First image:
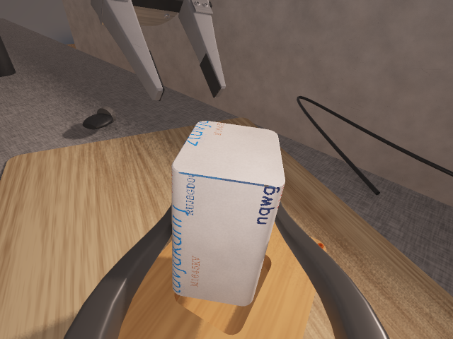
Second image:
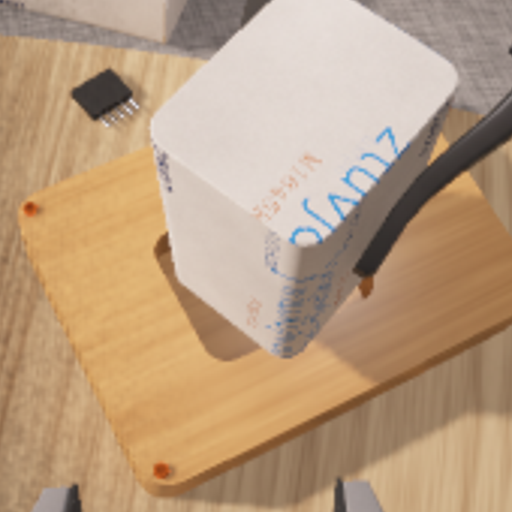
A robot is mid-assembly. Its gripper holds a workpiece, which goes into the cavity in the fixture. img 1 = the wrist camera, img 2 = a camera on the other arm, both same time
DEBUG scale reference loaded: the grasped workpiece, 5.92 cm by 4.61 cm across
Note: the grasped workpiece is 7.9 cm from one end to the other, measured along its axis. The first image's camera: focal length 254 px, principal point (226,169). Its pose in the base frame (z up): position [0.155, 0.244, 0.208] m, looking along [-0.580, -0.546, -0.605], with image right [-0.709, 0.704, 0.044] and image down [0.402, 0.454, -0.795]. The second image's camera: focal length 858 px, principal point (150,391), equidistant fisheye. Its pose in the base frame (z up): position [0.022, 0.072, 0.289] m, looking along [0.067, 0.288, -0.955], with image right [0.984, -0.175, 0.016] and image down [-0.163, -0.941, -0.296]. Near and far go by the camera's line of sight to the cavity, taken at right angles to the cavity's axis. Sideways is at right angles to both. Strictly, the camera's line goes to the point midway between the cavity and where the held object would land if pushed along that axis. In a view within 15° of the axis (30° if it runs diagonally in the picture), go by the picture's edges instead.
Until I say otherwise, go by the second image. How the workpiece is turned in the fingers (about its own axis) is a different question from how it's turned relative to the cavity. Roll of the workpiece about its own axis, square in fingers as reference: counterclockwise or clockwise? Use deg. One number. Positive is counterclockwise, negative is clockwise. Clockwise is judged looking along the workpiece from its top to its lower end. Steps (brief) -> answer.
Across its lower end, its midline runs from (231,203) to (350,292)
Square in the fingers, that would run from (226,209) to (354,286)
So it's rolled about 6° clockwise
Final answer: -6
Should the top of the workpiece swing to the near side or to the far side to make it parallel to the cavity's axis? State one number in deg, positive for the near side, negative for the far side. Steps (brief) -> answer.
If it were straight, the workpiece would be seen about 29° from end-on
It's seen about 24° from end-on
Its top leans 29 - 24 = 5° to the near side, so its lower end points to the far side
Final answer: -5
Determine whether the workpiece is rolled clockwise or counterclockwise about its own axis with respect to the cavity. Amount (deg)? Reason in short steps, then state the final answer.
Across its lower end, its midline runs from (231,203) to (350,292)
Matched to the cavity, that would run from (253,187) to (327,310)
So it's rolled about 22° counterclockwise
Final answer: counterclockwise, 22 degrees
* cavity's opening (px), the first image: (225,276)
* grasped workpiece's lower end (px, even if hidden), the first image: (218,257)
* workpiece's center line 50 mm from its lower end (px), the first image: (226,195)
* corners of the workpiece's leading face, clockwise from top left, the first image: (193,221), (254,230), (252,307), (170,293)
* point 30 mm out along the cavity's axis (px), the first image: (227,250)
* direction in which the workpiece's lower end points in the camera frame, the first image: [-0.11, 0.85, 0.51]
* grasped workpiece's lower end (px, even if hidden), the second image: (290,246)
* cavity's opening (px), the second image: (265,265)
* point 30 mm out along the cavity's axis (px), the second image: (279,221)
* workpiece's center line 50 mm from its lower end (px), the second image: (301,164)
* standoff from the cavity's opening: 21.2 mm
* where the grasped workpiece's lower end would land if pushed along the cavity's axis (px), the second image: (279,276)
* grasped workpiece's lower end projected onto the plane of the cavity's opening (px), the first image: (217,275)
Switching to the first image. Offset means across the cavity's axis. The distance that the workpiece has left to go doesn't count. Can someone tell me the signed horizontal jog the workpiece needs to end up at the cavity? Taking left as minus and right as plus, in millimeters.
+5.7 mm
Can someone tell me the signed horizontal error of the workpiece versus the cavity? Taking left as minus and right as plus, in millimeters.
-5.7 mm
